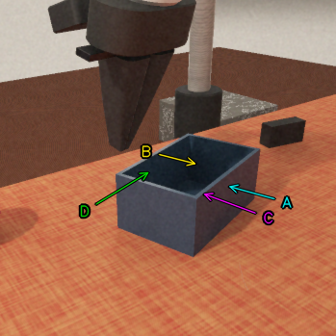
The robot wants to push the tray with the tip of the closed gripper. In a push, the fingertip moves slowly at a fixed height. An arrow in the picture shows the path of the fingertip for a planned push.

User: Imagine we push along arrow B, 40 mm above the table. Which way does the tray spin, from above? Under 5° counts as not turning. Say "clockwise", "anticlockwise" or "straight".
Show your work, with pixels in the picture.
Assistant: The push goes from (159, 154) to (194, 163).
In the picture, it goes mostly right.
The center of mass is at (190, 193). Projected to the push's height, it's at (190, 178).
The push's line passes above the center of mass.
Pushing right, above the center of mass, turns it clockwise.
Answer: clockwise
